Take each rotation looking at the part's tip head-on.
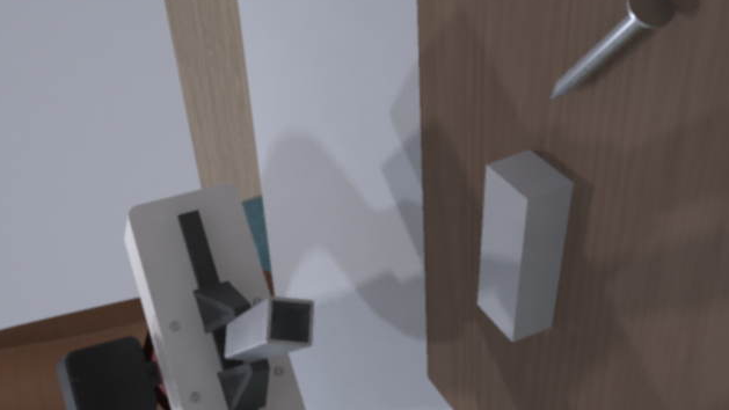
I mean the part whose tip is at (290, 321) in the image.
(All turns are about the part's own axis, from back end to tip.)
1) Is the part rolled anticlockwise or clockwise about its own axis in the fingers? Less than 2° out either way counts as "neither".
clockwise
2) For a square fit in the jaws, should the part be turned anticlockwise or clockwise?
anticlockwise
